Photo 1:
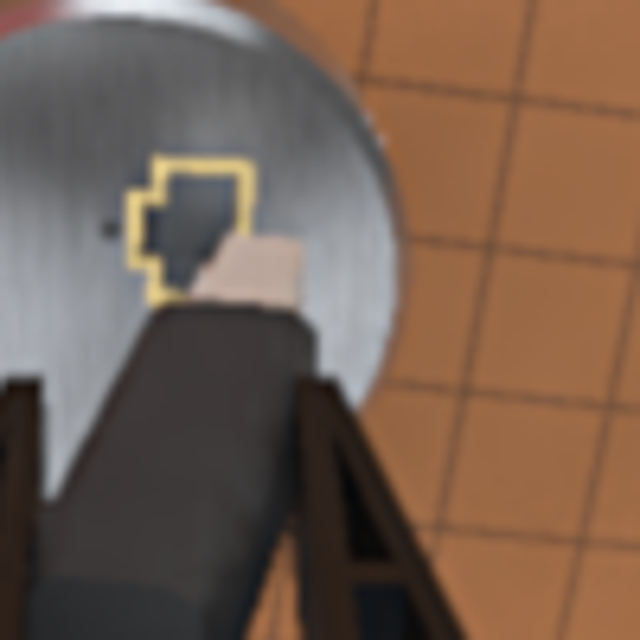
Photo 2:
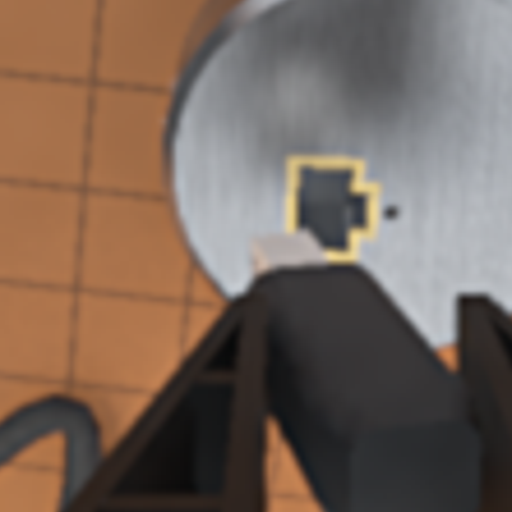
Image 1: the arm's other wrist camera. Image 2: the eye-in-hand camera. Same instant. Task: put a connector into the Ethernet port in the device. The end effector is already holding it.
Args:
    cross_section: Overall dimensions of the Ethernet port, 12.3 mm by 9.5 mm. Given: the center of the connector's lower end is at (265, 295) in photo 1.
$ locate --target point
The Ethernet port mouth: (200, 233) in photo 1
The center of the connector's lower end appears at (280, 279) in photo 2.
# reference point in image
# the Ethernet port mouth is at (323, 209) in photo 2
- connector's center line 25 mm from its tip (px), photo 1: (207, 435)
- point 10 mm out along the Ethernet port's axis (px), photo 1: (202, 263)
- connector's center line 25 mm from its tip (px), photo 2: (332, 357)
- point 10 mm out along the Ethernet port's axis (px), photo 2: (324, 243)
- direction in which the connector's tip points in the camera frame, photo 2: [-0.22, -0.38, 0.90]
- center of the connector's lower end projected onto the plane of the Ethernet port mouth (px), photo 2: (282, 209)
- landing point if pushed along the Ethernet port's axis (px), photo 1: (255, 233)
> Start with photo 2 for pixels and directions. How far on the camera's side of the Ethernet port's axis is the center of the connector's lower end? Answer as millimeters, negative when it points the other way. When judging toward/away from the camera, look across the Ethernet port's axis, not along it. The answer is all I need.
0
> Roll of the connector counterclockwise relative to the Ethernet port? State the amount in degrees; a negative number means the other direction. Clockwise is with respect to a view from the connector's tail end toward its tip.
2
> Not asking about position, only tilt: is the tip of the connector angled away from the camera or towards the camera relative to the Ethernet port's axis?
away
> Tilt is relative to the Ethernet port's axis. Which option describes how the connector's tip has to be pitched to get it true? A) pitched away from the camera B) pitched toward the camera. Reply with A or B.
B
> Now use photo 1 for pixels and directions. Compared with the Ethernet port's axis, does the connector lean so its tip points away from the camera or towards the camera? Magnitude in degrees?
7° towards
